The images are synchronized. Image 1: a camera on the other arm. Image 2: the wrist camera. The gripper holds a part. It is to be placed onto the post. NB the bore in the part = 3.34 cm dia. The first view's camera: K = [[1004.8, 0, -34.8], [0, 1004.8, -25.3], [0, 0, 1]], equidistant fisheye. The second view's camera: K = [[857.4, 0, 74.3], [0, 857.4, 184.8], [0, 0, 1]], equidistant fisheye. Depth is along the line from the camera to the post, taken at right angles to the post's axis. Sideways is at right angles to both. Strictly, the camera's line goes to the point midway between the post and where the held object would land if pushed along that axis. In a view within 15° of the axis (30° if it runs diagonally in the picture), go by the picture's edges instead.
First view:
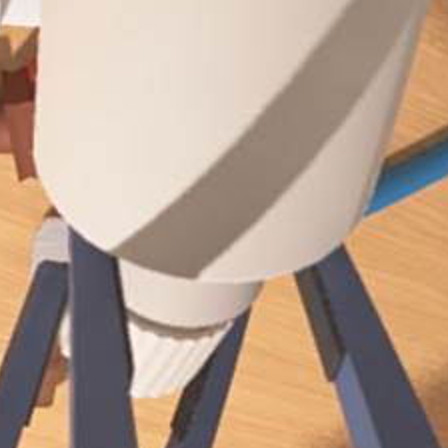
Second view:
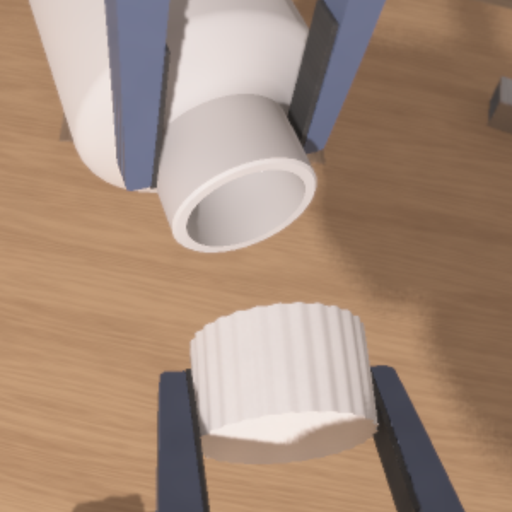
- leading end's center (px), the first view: [164, 272]
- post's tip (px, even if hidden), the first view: [183, 264]
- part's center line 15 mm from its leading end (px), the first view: [139, 313]
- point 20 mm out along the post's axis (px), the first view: [168, 330]
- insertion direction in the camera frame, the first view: [0.00, -0.86, -0.51]
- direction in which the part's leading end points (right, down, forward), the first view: [0.25, -0.81, -0.53]
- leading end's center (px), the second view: [277, 340]
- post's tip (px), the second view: [246, 210]
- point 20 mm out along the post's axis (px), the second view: [281, 293]
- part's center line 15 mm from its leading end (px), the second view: [283, 408]
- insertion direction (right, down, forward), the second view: [-0.24, -0.79, 0.57]
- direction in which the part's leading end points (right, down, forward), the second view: [0.01, -0.83, 0.55]
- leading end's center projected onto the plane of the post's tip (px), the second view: [242, 253]
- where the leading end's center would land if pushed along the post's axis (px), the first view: [178, 198]

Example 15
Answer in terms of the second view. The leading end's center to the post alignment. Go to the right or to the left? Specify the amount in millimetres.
4 mm right

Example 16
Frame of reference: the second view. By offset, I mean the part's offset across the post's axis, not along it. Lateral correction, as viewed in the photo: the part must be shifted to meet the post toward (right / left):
Right

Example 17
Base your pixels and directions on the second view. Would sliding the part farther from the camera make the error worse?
Yes

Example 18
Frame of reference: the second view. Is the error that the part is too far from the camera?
Yes
